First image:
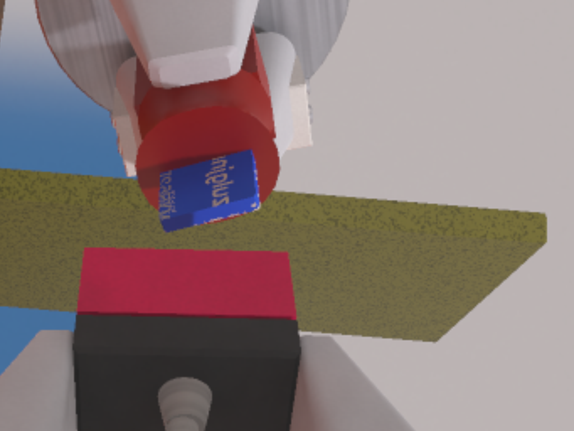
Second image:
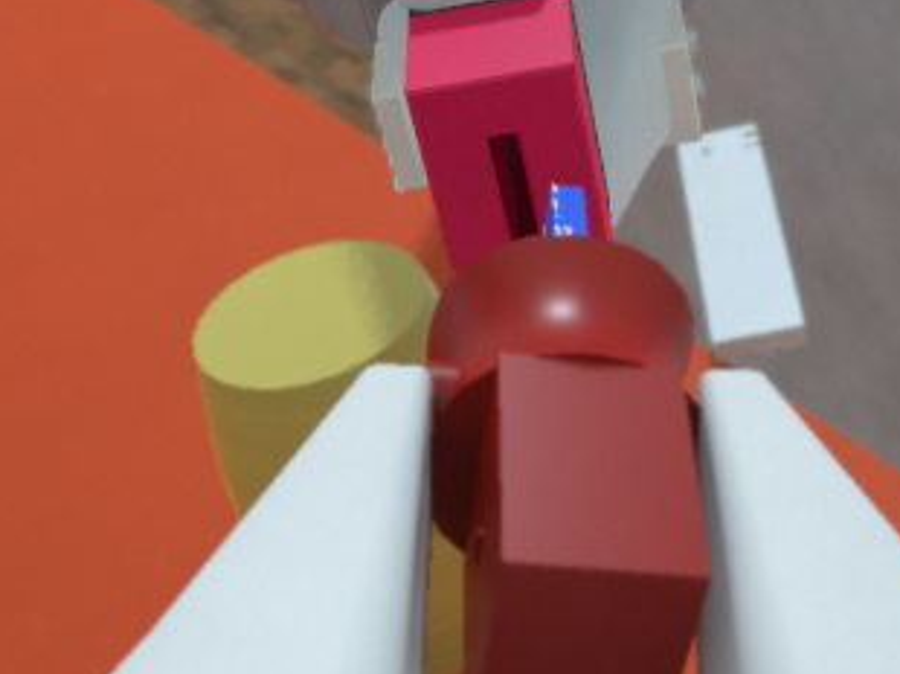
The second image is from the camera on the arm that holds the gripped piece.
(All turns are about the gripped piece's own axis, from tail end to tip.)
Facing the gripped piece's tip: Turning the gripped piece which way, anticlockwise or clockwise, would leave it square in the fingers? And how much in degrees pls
7° clockwise
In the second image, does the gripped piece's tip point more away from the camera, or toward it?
Away
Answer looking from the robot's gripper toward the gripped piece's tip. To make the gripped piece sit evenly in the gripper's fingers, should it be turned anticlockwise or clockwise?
Anticlockwise
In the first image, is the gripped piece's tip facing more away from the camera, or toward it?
Toward
